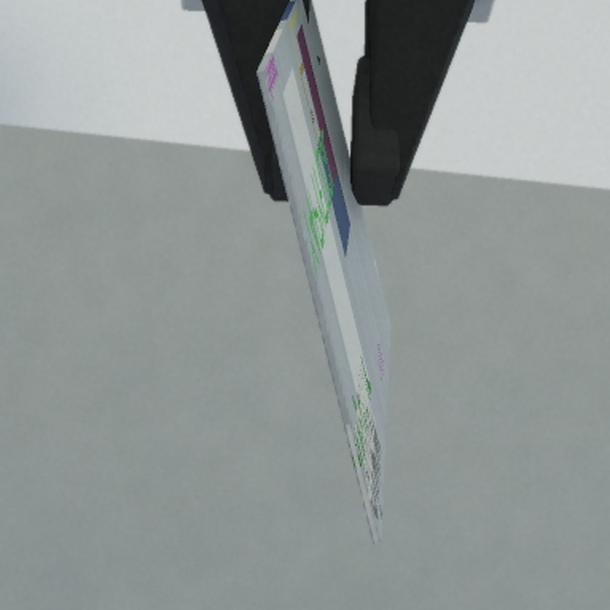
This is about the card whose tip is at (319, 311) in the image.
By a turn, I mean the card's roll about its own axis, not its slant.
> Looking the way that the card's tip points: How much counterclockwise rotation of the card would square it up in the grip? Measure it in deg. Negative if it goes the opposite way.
16

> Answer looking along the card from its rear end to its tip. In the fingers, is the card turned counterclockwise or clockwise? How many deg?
Clockwise, 16°

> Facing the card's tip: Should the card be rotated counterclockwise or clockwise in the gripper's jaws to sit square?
Clockwise

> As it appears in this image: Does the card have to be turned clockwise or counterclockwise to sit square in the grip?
Clockwise
